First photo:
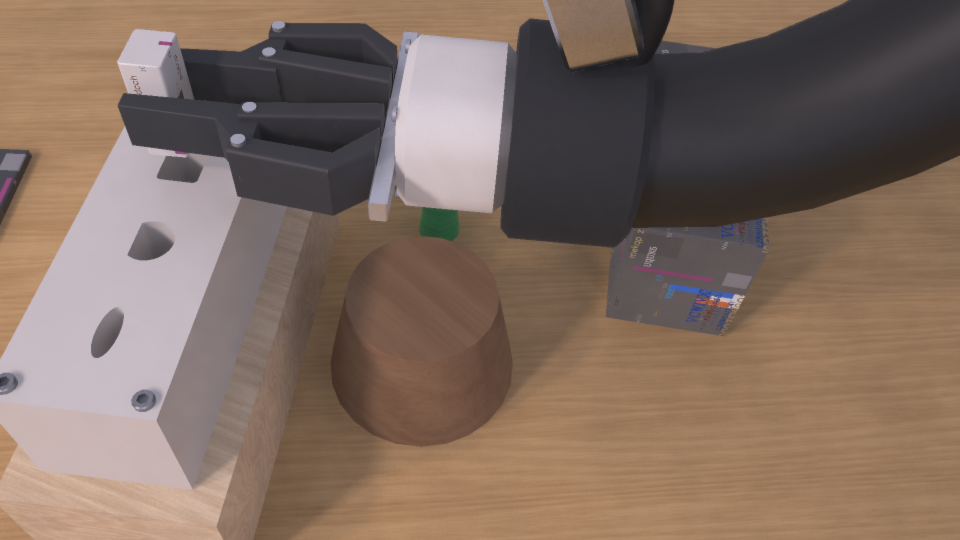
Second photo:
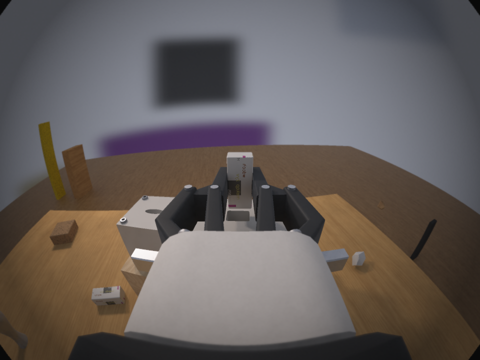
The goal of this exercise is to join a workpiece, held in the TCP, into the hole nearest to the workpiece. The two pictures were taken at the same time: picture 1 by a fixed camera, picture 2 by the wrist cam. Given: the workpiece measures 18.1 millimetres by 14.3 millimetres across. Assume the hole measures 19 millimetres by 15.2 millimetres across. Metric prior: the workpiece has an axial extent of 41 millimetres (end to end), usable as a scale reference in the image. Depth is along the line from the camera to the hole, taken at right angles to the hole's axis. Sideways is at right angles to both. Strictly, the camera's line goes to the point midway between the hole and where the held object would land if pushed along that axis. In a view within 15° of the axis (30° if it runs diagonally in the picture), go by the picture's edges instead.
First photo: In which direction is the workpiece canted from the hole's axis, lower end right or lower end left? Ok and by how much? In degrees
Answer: 0°
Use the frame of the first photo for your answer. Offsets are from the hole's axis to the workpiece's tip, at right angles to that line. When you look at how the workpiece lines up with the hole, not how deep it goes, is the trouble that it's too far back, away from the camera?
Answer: Yes
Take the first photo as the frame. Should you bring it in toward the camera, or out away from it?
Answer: In toward the camera
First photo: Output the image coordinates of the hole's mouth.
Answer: (184, 162)
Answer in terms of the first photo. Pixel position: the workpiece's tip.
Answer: (175, 138)
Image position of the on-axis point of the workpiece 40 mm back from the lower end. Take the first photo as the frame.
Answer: (147, 49)
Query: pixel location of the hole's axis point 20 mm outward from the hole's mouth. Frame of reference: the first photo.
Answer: (171, 122)
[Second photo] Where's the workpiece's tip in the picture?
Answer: (240, 204)
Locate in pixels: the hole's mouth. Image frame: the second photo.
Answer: (238, 215)
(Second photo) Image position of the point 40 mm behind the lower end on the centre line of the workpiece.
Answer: (240, 155)
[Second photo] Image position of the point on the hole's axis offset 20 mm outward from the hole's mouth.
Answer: (237, 194)
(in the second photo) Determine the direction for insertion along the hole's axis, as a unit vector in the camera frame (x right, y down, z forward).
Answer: [0.00, 0.92, 0.39]
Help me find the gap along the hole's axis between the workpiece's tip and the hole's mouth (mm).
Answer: 10.4 mm
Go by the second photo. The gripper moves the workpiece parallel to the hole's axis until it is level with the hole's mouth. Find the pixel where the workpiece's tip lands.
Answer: (240, 214)
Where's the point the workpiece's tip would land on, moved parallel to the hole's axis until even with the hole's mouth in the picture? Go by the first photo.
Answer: (182, 159)
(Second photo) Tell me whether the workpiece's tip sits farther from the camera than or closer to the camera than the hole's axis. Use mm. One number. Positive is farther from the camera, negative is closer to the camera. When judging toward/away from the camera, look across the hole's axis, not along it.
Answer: 1.2
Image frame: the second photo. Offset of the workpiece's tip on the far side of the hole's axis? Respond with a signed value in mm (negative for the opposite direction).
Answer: 1.2
